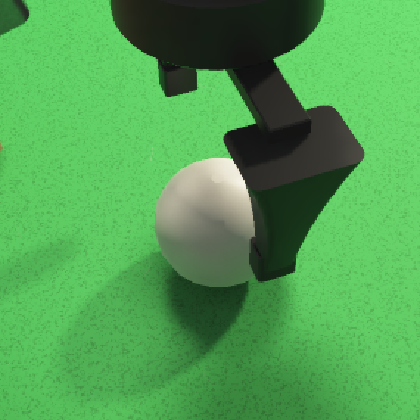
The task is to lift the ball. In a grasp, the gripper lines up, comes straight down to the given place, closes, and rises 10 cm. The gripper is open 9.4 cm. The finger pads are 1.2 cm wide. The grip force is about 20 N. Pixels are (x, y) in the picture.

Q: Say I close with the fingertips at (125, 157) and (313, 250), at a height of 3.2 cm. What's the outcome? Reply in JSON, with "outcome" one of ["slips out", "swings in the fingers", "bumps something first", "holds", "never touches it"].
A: {"outcome": "holds"}
